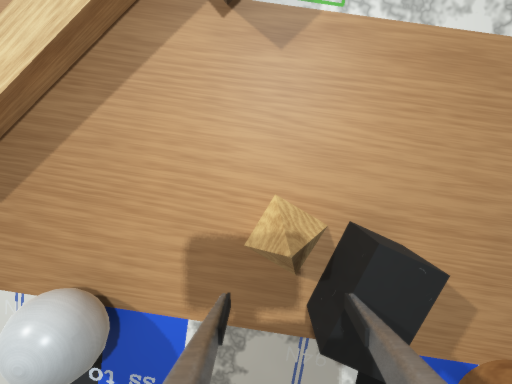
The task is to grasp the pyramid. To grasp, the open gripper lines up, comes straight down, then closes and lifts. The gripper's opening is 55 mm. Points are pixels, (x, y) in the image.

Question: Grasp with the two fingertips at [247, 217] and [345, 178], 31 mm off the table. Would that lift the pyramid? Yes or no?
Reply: No
